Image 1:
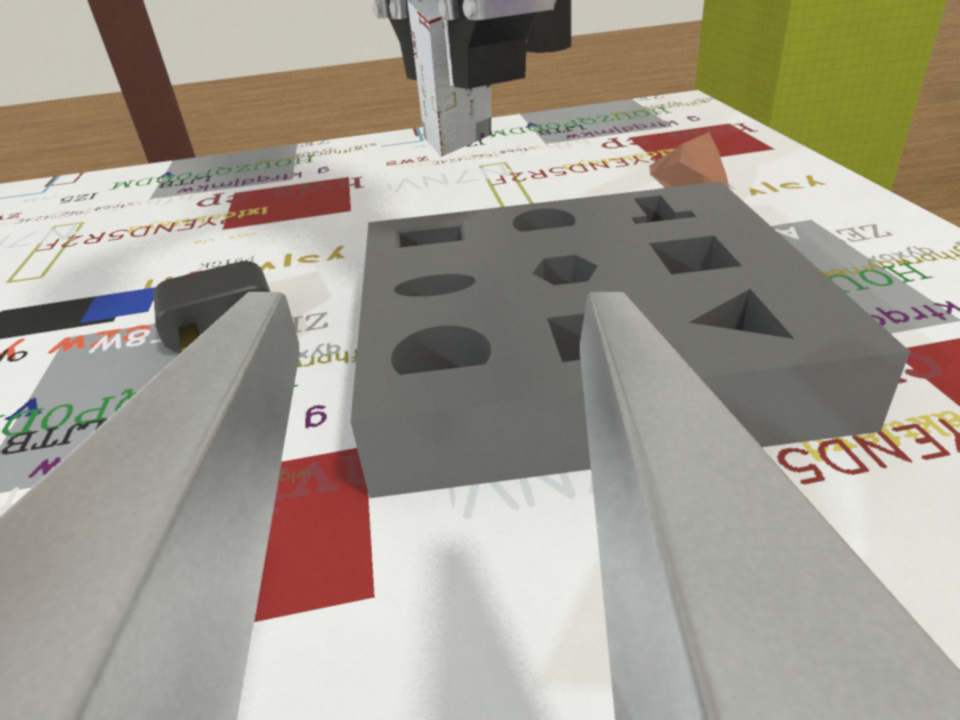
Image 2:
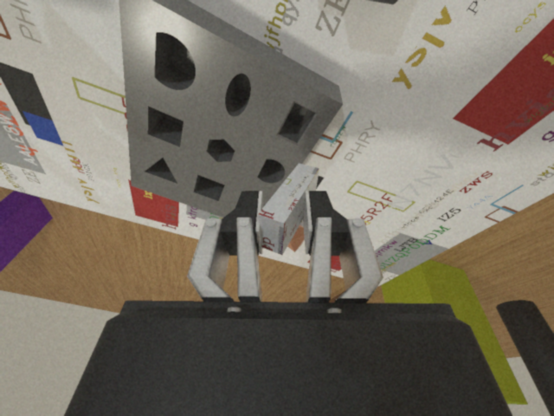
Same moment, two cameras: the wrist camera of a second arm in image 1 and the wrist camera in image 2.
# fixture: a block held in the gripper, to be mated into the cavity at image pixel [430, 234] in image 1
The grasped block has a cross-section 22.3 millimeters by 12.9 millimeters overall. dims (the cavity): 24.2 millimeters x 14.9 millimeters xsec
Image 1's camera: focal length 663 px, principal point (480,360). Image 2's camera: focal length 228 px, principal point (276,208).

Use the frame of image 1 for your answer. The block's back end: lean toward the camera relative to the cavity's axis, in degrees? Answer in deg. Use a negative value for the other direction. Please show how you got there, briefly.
Leading end at (457,136)
10 mm back along its center line: (456,114)
If it were straight, that would be at (455,109)
The difference has a component of 2.7 px toward the camera
At about 0.75 px/mm, that's 2.7 / 0.75 = 3.6 mm
Its back end leans asin(3.6 / 10) = 21° that way, so its leading end points away from the camera
Final answer: 21
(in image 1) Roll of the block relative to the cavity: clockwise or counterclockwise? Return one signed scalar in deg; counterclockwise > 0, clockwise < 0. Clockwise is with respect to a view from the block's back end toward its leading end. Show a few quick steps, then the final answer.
Across its leading end, its midline runs from (432,147) to (482,126)
Matched to the cavity, that would run from (428,139) to (486,134)
So it's rolled about 26° counterclockwise
Final answer: 26
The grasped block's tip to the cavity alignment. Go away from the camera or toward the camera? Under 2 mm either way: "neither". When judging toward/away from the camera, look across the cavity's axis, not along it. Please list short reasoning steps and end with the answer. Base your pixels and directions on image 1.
Image 1: leading end at (457,136), cavity at (430,234)
Image 2: leading end at (307,181), cavity at (296,125)
Let g be the gap along the axis, d the offset away from image 1's camera, and s the offset to the right in image 1
s ≈ 14.8 mm
In image 1 it looks 35.0 mm out along the axis: 0.91 g + 0.41 d - 0.01 s = 35.0
In image 2 it looks 10.0 mm across the axis (right is positive): 0.91 d - 0.41 s = 10.0
Solving: g = 30.7 mm, d = 17.7 mm
Final answer: Toward
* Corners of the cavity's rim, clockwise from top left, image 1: (398,230), (459,223), (462,239), (398,246)
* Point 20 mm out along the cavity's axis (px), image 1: (423,184)
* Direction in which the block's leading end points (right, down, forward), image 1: [0.03, 0.55, 0.83]
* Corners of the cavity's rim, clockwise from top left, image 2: (294,103), (315,114), (297,144), (278,135)
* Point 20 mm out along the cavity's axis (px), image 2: (294,141)
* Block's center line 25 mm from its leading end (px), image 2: (292,203)
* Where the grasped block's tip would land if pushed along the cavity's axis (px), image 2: (307,152)
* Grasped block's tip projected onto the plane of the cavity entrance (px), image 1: (465,212)
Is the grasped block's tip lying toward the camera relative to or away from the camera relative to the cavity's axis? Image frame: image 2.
Away
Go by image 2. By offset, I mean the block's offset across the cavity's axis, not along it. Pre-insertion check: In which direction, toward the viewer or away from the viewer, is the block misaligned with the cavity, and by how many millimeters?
Away from the viewer, 21.3 mm
